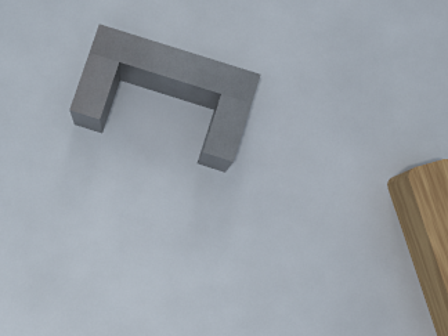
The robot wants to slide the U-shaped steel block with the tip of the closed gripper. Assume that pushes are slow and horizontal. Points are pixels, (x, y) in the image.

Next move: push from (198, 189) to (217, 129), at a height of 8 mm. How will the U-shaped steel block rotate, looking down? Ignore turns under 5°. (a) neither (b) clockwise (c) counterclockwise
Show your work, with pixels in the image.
In the image, it goes mostly up.
The center of mass is at (167, 90).
The push's line passes right of the center of mass.
Pushing up, right of the center of mass, turns it counterclockwise.
Answer: c
